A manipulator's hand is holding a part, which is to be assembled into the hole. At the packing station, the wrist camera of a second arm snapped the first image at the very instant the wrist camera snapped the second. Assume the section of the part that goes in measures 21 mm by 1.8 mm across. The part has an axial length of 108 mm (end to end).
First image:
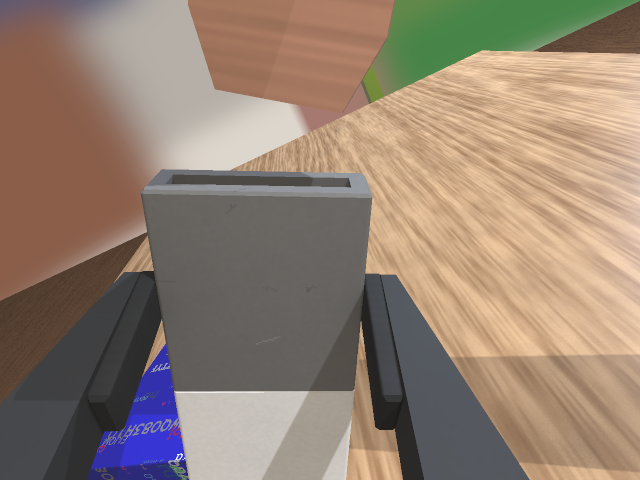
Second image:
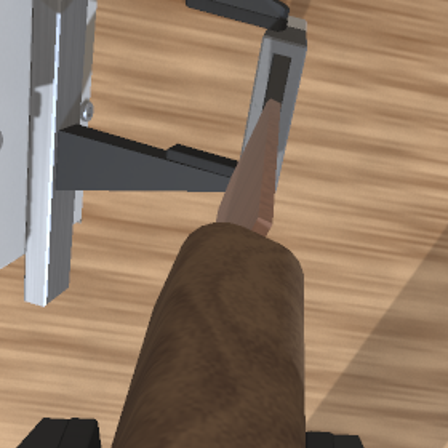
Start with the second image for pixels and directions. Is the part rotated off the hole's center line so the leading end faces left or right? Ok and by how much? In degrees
0°
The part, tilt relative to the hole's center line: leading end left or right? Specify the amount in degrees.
0°
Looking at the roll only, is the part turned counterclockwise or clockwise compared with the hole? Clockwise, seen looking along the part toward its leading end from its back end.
Clockwise
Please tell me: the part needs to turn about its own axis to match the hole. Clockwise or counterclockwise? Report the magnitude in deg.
Counterclockwise, 14°
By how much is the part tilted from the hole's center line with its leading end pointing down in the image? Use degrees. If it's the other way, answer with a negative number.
-7
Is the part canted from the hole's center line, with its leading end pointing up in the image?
Yes
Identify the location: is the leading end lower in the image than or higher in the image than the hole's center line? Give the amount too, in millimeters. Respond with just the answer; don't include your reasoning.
Lower, 1.9 mm
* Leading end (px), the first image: x=278, y=100
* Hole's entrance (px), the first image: x=260, y=180
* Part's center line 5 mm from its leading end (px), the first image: x=283, y=52
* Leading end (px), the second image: x=250, y=141
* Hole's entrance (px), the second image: x=269, y=119
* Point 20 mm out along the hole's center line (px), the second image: x=264, y=143
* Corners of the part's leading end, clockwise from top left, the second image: x=266, y=102, x=271, y=105, x=236, y=178, x=231, y=176
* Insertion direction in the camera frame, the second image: [0.02, -0.52, 0.85]
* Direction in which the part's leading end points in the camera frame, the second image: [0.01, -0.62, 0.78]
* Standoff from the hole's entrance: 10.3 mm
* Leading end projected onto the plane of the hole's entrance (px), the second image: x=254, y=129
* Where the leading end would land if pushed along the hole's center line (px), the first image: x=279, y=188
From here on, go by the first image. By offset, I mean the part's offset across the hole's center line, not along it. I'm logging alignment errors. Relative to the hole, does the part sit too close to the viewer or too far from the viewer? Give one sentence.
It sits too close to the viewer.
